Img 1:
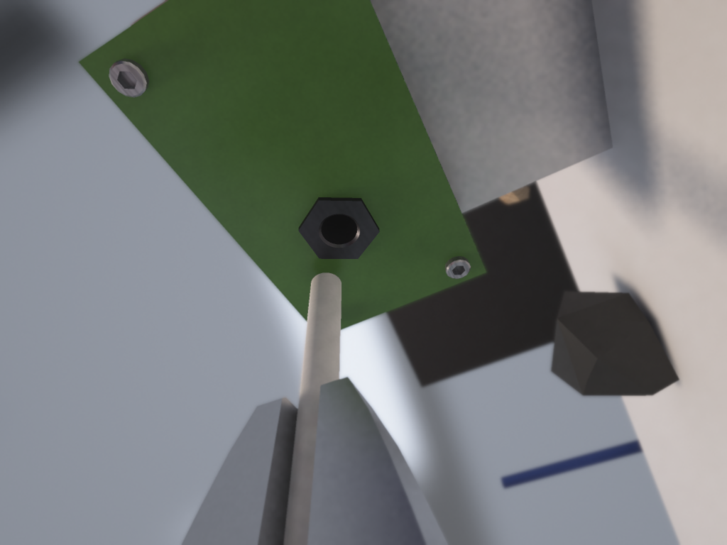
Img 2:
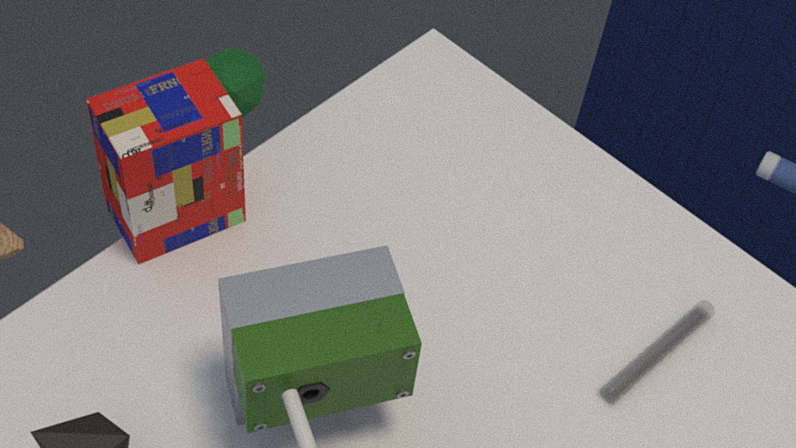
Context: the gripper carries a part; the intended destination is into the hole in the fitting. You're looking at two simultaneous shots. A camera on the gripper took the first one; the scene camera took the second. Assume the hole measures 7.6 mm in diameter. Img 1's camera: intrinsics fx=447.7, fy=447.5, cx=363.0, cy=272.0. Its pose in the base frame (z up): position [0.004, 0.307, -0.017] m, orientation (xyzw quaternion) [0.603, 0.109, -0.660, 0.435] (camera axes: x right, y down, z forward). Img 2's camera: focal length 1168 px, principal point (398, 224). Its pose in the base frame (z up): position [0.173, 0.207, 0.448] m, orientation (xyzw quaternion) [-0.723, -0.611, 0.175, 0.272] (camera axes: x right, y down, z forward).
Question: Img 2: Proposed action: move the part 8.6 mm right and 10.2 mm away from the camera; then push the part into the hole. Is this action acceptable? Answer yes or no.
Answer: No. Swing the part's tail end 3° left, pivoting on its leading end. Then make that move, and guide it straight in.
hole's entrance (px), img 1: (339, 231)
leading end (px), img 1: (326, 284)
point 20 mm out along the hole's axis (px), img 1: (341, 296)
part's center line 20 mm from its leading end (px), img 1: (322, 352)
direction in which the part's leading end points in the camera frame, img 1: [-0.03, -0.61, 0.79]
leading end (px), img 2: (289, 393)
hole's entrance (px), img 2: (311, 394)
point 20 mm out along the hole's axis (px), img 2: (323, 435)
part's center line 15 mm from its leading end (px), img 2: (300, 424)
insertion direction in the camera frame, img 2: [-0.29, -0.77, 0.56]
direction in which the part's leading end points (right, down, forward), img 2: [-0.34, -0.76, 0.56]
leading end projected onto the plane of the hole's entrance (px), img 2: (288, 389)
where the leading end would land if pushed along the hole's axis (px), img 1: (326, 278)
